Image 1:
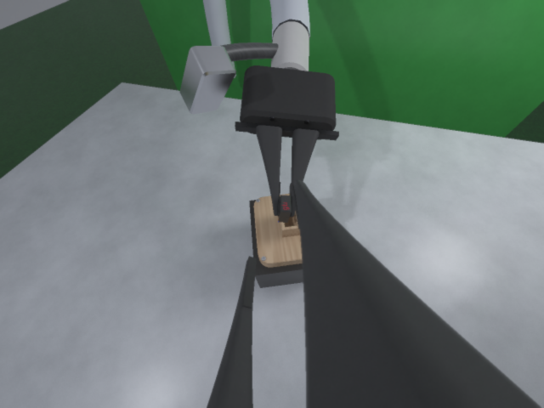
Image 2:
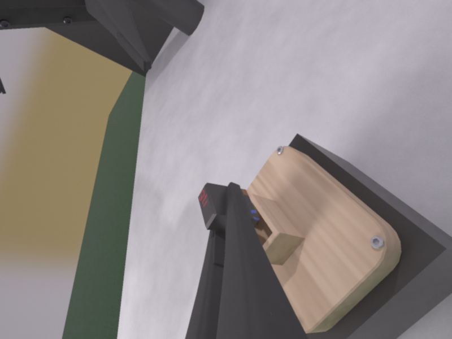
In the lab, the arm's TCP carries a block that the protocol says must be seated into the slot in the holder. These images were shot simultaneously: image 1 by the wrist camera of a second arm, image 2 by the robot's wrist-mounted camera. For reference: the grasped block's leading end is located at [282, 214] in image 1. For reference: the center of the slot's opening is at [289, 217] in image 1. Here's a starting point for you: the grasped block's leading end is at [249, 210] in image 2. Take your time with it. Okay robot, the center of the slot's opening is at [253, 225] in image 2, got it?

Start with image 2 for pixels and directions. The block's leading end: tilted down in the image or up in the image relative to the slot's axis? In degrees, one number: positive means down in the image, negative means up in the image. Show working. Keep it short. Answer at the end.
Leading end at [249, 210]
20 mm back along its center line: [209, 205]
If it were straight, that would be at [212, 201]
The difference has a component of 4.8 px down in the image
At about 2.45 px/mm, that's 4.8 / 2.45 = 2.0 mm
Its rear end leans asin(2.0 / 20) = 6° that way, so its leading end points up in the image
=> -6

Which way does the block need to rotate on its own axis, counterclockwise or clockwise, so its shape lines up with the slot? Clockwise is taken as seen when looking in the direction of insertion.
counterclockwise

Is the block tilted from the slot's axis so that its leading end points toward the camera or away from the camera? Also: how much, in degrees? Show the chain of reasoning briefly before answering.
If it were straight, the block would be seen about 49° from end-on
It's seen about 56° from end-on
Its rear end leans 56 - 49 = 7° away from the camera, so its leading end points toward the camera
=> 7° toward

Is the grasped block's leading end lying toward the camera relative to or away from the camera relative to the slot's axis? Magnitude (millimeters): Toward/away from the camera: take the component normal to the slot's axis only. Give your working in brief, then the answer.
Image 2: leading end at [249, 210], slot at [253, 225]
Image 1: leading end at [282, 214], slot at [289, 217]
Let g be the gap along the axis, d the offset away from image 2's camera, and s the offset downward in image 2
s ≈ -6.1 mm
In image 2 it looks 3.4 mm out along the axis: 0.74 g + 0.67 d + 0.02 s = 3.4
In image 1 it looks 2.0 mm out along the axis: 0.49 g - 0.62 d + 0.61 s = 2.0
Solving: g = 7.6 mm, d = -3.2 mm
=> 3.2 mm toward
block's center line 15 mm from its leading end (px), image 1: [284, 206]
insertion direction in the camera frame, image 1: [0.05, 0.54, 0.84]
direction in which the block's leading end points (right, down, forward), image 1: [-0.09, 0.53, 0.85]
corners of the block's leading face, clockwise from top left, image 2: [247, 192], [259, 219], [250, 230], [240, 203]
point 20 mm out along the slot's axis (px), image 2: [220, 218]
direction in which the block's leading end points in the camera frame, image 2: [0.86, 0.18, 0.47]
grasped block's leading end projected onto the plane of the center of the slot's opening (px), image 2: [261, 214]
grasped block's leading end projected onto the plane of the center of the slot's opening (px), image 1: [282, 218]

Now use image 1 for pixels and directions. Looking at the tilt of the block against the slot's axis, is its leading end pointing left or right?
left

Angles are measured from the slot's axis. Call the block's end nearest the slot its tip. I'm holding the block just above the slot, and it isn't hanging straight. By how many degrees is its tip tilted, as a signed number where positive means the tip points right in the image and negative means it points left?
-8°

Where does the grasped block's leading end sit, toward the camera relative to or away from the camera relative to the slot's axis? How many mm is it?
1.8 mm toward

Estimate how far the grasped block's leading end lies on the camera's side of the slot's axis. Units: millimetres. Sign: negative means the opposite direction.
1.8
